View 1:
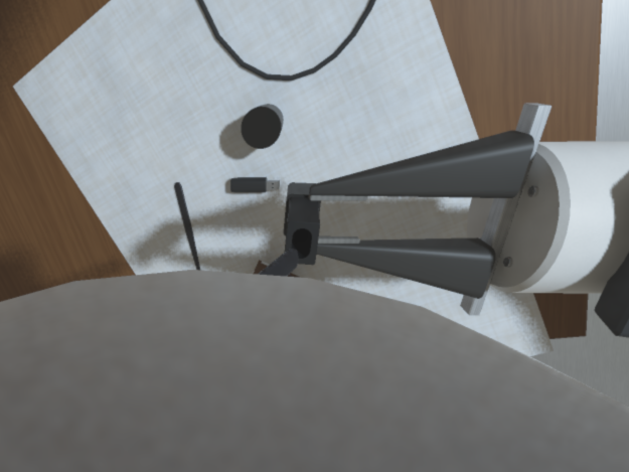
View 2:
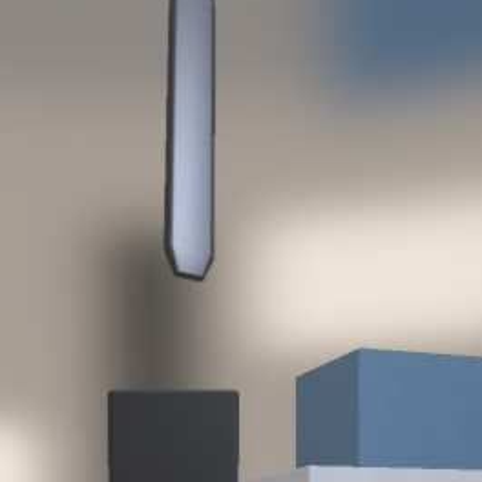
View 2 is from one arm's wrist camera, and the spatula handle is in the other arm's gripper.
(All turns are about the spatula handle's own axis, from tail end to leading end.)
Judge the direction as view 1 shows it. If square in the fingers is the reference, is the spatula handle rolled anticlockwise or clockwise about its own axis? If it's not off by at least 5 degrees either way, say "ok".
anticlockwise

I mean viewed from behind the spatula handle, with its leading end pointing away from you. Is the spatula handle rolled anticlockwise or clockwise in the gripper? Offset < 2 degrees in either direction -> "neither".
anticlockwise
